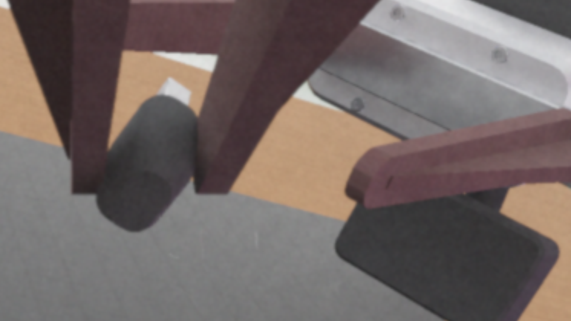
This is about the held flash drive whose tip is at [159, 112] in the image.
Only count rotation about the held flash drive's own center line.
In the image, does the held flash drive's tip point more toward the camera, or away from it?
Away
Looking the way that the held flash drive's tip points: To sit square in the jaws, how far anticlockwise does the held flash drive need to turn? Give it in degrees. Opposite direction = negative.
32
